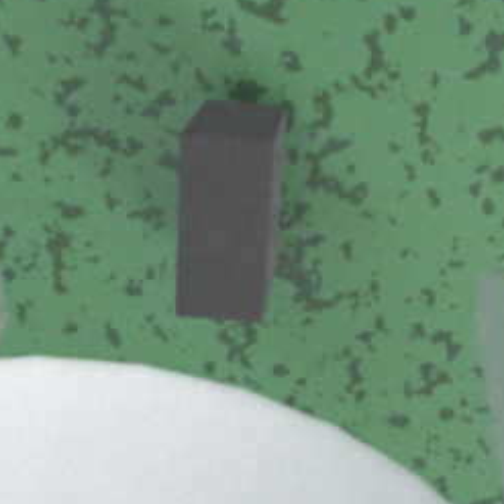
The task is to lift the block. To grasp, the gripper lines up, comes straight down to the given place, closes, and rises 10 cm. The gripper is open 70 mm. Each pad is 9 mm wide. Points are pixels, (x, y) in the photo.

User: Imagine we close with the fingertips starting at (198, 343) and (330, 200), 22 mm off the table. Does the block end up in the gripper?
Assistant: No
